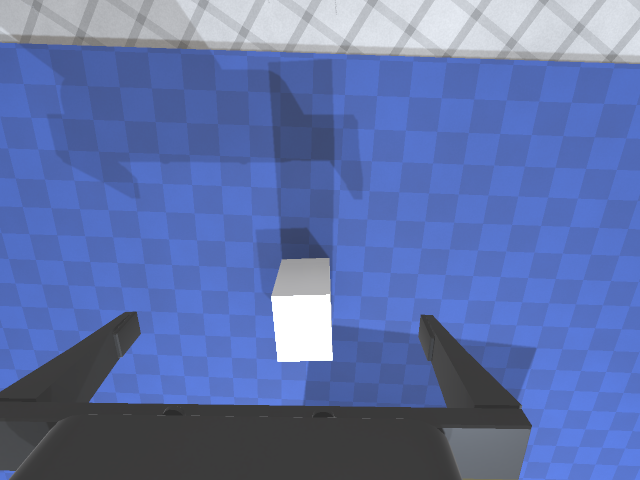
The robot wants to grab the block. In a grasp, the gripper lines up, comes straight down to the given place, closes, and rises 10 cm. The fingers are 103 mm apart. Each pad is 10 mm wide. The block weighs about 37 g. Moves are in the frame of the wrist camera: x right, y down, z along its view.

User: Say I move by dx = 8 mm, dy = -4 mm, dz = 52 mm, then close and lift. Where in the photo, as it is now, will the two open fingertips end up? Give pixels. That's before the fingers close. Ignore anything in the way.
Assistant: (204, 292) and (408, 294)

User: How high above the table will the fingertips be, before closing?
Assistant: 25 mm

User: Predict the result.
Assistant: It's held firmly, and lifts cleanly.

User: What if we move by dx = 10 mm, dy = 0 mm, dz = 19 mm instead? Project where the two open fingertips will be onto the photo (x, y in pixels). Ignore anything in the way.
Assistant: (185, 312) and (432, 315)

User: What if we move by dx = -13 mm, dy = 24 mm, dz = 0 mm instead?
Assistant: (105, 386) and (384, 389)

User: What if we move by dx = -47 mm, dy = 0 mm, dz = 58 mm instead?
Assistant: (102, 298) and (300, 300)

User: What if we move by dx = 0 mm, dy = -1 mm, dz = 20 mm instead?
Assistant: (162, 308) and (406, 311)

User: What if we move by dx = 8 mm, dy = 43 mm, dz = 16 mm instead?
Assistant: (177, 418) and (429, 422)

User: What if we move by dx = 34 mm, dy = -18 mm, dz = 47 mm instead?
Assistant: (252, 265) and (462, 267)

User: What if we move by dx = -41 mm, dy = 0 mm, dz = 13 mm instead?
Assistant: (53, 315) and (308, 318)

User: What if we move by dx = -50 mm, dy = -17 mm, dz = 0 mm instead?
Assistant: (4, 276) and (282, 279)
